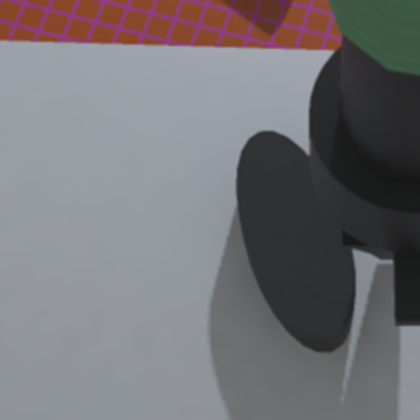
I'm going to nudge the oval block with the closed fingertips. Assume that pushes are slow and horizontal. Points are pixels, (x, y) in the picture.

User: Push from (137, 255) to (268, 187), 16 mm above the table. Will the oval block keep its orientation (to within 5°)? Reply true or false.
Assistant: false
